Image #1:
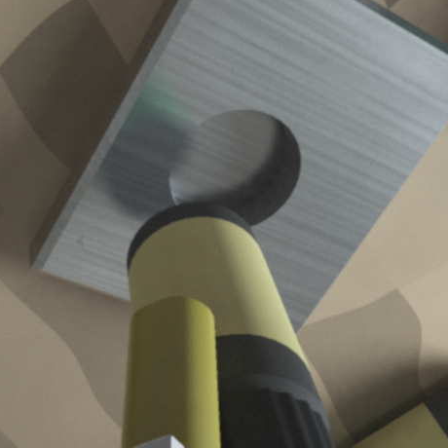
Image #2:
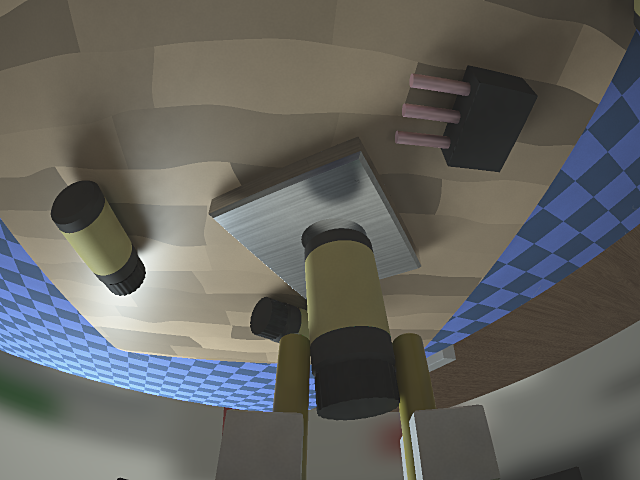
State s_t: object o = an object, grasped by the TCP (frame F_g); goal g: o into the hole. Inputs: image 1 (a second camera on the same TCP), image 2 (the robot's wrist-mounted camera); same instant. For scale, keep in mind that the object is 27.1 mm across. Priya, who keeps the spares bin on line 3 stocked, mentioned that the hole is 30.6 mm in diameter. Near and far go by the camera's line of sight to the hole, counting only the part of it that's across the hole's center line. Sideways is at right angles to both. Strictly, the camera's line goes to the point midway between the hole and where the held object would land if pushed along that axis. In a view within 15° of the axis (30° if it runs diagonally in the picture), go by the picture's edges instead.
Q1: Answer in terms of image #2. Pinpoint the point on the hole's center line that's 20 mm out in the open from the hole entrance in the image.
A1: [336, 276]

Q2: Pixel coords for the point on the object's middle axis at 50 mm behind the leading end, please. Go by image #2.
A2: [353, 365]

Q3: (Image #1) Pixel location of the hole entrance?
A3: [236, 172]

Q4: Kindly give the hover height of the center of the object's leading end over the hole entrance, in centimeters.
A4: 1.7 cm

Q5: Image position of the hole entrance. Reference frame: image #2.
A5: [334, 239]

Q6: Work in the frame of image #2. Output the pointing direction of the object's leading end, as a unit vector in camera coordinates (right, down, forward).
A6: [-0.07, -0.75, 0.66]

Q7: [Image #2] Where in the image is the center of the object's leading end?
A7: [337, 247]

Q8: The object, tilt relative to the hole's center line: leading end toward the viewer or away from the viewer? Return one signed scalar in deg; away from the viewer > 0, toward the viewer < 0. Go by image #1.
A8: 2.5

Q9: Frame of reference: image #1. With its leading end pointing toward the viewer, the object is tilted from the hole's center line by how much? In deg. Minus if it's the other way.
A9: -2.5

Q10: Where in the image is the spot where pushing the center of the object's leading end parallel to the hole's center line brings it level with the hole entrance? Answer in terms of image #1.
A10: [174, 213]

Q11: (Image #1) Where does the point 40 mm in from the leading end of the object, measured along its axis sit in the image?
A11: [226, 391]

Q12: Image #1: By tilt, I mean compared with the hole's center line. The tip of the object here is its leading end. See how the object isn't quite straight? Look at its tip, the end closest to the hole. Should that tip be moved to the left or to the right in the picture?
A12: Left

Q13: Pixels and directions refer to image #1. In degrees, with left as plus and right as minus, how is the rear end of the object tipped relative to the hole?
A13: +4.6°

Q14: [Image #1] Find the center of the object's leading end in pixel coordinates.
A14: [191, 254]

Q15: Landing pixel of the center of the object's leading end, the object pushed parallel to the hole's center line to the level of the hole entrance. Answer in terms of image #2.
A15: [335, 215]

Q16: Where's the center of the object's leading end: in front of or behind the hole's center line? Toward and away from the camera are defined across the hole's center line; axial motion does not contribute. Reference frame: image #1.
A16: behind

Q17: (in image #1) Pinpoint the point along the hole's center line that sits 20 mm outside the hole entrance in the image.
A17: [264, 217]

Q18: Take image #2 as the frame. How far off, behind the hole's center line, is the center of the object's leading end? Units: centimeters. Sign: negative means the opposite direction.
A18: -1.7

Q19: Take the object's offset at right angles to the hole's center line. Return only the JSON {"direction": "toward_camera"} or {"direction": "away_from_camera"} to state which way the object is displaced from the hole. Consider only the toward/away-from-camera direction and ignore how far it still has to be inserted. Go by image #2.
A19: {"direction": "toward_camera"}
